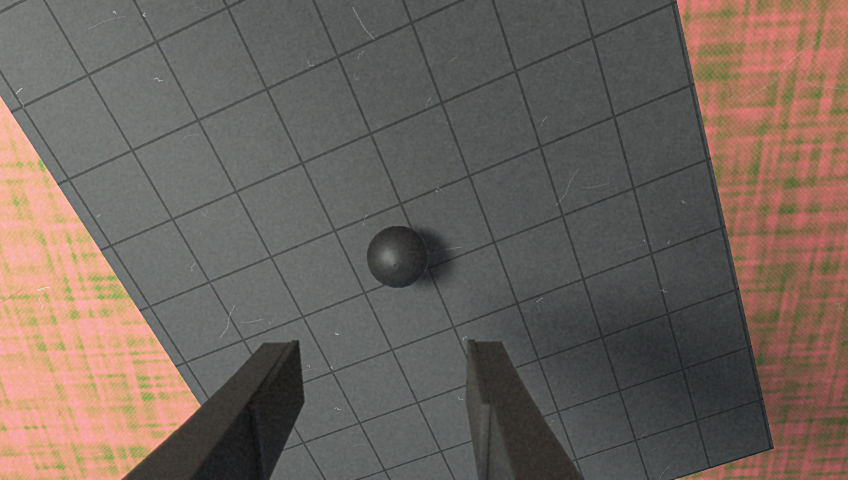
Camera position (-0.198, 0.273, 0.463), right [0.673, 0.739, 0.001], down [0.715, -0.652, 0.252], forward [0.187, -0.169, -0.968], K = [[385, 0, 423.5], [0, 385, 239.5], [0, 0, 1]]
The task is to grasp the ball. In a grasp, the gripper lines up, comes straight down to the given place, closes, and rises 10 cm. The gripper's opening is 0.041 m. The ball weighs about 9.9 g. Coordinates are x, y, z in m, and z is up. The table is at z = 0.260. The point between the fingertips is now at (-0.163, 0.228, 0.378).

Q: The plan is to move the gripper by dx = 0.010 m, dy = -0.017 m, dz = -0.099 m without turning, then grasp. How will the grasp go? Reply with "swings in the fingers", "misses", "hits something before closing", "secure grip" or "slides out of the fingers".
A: slides out of the fingers
